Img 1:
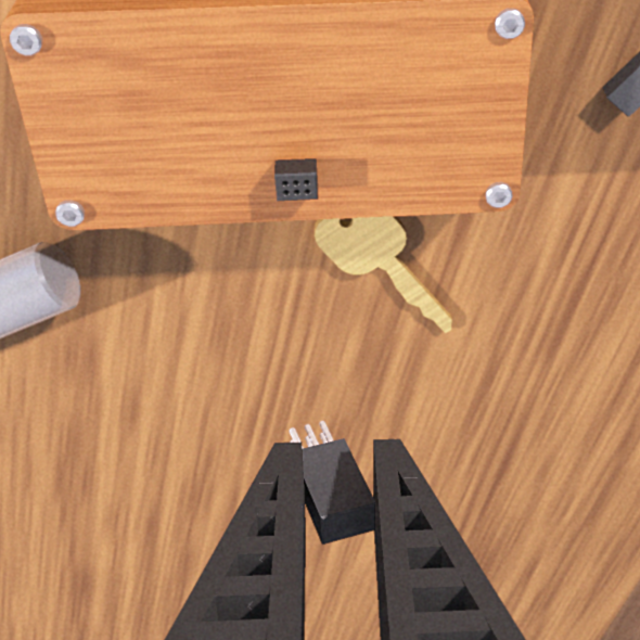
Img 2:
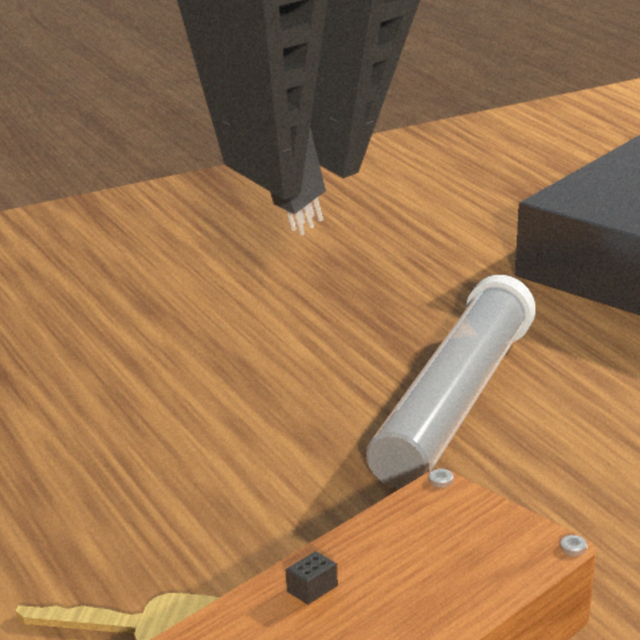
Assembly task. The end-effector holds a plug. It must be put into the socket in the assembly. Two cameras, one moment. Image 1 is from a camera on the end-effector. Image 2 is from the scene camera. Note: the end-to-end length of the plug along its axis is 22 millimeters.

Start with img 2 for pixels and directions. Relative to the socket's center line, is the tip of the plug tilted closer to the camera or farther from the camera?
farther
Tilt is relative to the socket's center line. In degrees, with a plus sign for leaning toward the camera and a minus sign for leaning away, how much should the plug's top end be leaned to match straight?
-13°
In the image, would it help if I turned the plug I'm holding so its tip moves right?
No
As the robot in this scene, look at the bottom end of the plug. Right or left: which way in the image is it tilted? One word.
right
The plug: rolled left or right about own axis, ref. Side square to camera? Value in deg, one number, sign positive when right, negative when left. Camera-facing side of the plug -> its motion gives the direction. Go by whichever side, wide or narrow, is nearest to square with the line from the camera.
+35
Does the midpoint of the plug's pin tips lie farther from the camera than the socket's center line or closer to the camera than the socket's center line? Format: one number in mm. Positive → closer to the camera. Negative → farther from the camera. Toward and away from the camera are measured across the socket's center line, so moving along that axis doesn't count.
+7.2
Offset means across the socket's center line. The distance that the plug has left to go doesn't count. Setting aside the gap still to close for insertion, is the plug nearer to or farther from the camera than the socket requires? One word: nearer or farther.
nearer
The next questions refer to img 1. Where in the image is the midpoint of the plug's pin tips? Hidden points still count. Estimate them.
(307, 432)
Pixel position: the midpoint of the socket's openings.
(296, 187)
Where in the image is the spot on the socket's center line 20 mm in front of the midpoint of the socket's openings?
(295, 234)
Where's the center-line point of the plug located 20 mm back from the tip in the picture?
(345, 516)
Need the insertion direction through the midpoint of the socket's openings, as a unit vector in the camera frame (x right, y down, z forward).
[-0.07, -0.63, 0.77]
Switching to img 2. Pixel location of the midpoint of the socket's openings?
(311, 564)
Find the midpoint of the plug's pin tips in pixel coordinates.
(307, 224)
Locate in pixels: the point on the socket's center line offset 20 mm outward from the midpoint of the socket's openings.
(308, 495)
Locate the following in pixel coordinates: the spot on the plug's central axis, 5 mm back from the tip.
(301, 204)
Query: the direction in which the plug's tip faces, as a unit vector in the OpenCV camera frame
[0.16, 0.66, 0.74]
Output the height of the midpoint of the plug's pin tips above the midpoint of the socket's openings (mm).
89.9 mm
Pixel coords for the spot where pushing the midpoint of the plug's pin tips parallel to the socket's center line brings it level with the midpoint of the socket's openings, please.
(321, 583)
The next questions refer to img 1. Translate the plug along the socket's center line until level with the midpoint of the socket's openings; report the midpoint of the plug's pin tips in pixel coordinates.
(308, 162)
